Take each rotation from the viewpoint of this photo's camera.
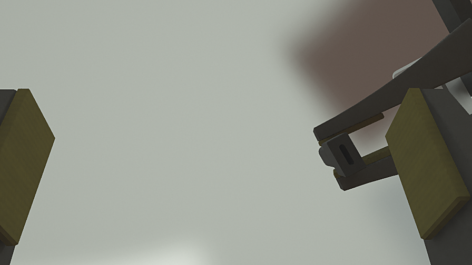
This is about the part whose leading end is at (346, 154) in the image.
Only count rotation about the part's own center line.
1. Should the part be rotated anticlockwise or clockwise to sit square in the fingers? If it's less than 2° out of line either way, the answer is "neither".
Clockwise
